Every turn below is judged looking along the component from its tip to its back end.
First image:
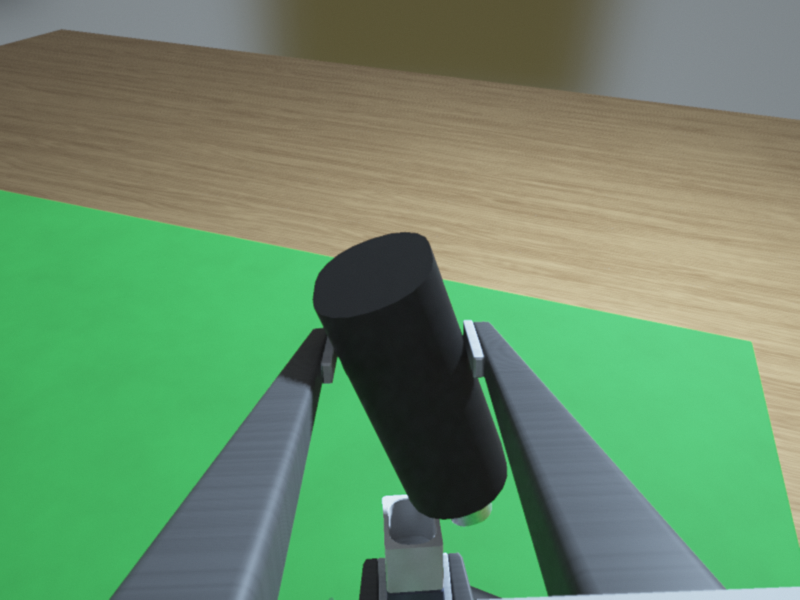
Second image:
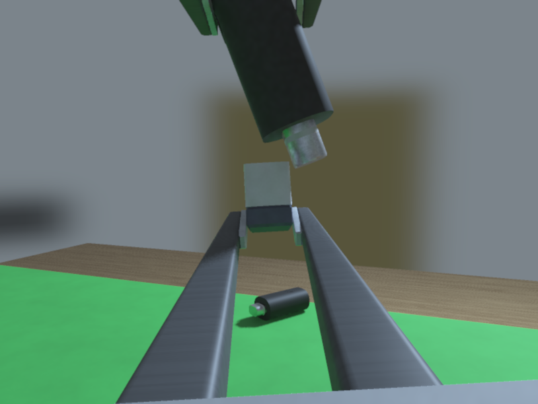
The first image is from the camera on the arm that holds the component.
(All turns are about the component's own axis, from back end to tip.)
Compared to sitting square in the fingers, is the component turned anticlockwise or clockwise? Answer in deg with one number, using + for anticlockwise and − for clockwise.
-2

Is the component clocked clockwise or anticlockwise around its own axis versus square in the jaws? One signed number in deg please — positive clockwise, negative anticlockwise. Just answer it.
+2
